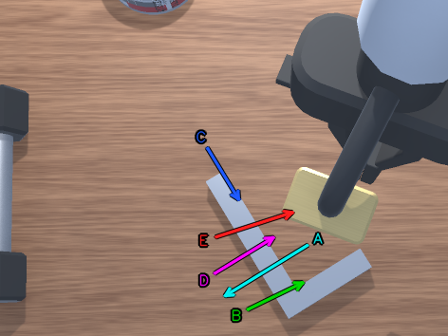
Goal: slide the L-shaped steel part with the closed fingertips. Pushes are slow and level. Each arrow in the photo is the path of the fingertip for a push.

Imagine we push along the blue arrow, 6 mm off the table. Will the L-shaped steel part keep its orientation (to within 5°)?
Yes
